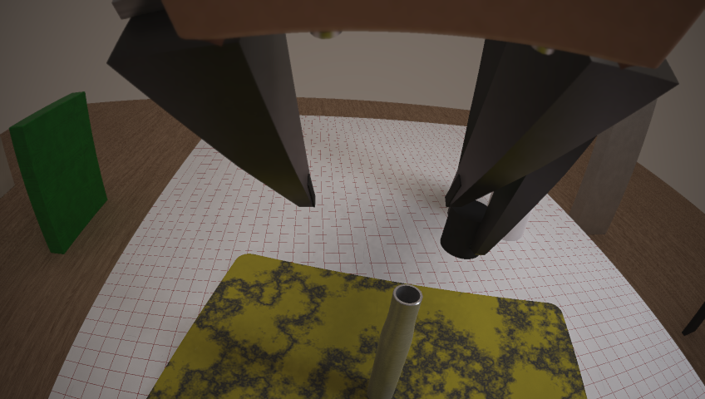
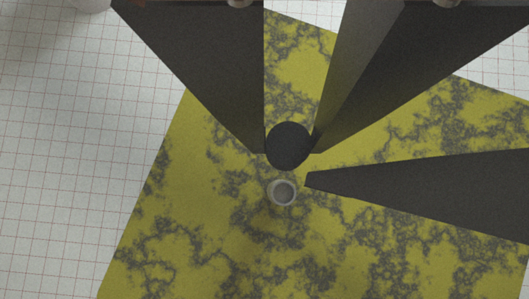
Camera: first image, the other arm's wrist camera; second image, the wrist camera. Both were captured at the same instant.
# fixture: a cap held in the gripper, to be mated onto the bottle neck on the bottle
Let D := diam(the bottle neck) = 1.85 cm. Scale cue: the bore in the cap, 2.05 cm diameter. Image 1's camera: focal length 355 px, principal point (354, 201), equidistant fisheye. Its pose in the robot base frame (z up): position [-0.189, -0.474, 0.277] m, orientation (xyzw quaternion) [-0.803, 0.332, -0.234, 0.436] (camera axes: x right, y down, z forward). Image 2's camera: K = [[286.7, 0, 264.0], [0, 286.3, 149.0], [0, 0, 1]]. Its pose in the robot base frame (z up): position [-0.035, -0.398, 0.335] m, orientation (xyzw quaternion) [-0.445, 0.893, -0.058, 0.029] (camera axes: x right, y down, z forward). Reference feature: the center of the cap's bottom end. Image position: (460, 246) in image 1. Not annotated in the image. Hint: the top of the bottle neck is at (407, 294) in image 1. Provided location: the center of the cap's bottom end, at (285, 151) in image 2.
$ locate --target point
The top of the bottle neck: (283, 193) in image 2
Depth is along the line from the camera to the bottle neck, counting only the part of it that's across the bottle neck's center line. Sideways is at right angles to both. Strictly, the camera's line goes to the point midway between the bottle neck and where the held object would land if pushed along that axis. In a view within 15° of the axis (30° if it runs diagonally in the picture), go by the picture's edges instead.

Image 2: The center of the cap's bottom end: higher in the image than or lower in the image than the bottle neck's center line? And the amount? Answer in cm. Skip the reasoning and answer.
2.63 cm higher
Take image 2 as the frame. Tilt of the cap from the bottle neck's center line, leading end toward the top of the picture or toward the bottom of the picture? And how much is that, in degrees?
3° down
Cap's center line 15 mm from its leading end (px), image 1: (467, 224)
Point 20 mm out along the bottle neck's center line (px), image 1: (414, 269)
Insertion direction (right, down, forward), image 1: [-0.09, 0.86, 0.51]
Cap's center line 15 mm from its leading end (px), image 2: (287, 146)
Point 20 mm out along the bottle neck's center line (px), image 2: (285, 193)
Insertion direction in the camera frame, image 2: [0.00, 0.13, 0.99]
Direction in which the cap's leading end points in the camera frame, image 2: [0.00, 0.17, 0.98]
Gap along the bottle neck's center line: 3.45 cm
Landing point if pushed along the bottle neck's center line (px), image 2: (281, 157)
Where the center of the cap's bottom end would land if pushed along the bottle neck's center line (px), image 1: (446, 288)
